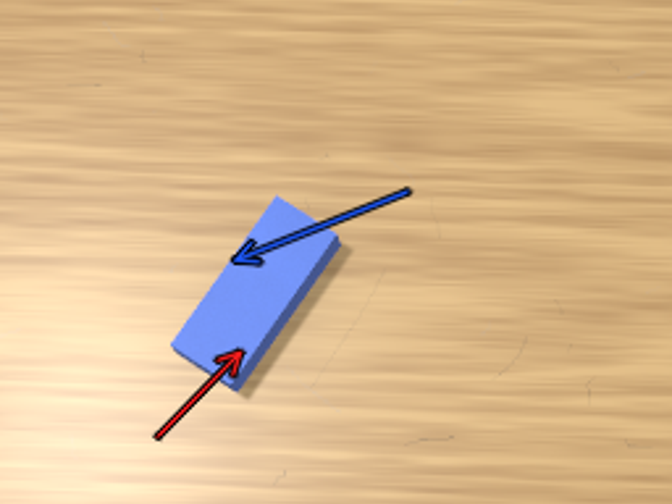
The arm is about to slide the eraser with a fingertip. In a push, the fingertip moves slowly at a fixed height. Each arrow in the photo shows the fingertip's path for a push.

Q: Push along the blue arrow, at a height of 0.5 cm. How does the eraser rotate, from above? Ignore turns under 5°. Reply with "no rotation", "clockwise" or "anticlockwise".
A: anticlockwise
